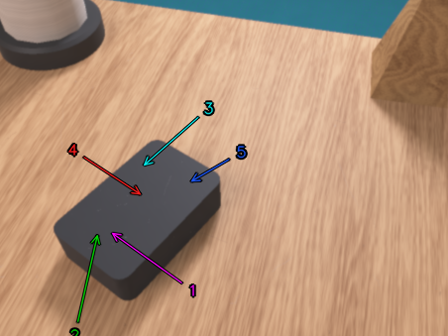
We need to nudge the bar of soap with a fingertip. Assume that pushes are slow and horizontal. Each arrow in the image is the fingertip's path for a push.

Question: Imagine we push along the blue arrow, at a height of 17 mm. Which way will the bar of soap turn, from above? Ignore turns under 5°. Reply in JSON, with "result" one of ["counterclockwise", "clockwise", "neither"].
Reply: {"result": "neither"}

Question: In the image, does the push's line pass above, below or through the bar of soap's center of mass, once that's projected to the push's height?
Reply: Through it

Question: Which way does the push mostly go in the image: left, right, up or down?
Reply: left

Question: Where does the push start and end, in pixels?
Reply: From [228, 159] to [191, 180]
